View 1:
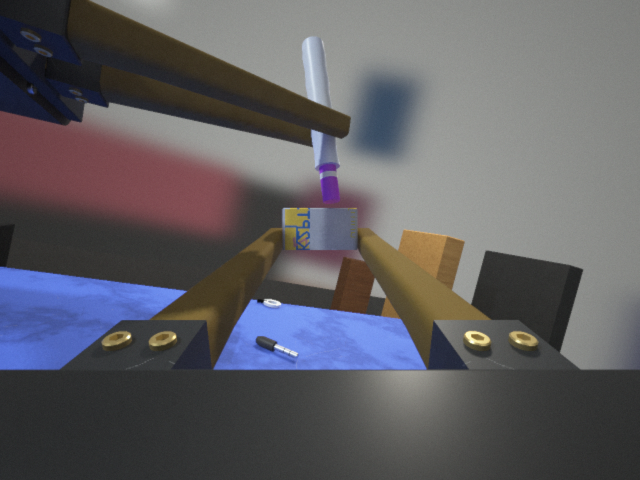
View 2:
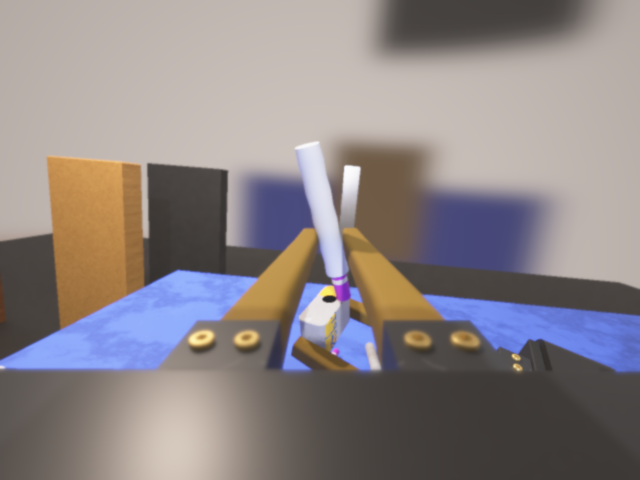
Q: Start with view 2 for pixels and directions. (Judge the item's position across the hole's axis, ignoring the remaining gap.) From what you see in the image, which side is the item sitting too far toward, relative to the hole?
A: The right

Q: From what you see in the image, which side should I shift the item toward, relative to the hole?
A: The left

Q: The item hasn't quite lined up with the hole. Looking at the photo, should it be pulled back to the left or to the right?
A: It should be pulled back to the left.

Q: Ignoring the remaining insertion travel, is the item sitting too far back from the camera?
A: No.

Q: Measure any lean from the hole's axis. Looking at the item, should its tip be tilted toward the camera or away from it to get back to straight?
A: toward

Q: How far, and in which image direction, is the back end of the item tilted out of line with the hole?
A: 11° to the left

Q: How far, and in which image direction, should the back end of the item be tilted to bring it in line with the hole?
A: 11° to the right
